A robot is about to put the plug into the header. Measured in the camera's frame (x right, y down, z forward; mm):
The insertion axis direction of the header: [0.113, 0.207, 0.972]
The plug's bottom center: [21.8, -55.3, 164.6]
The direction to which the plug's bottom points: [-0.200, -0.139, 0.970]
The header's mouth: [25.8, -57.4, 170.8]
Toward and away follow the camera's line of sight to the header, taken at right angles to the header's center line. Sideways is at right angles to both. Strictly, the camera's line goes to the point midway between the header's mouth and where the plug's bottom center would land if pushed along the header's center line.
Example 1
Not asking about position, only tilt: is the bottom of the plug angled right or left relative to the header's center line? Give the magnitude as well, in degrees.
19° left

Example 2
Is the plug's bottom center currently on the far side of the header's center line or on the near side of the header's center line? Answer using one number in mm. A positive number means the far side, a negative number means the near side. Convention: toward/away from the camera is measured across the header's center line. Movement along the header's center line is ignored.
-3.6

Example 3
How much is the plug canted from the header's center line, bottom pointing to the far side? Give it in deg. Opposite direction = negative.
20

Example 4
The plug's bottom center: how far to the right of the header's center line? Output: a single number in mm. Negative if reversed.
-3.1
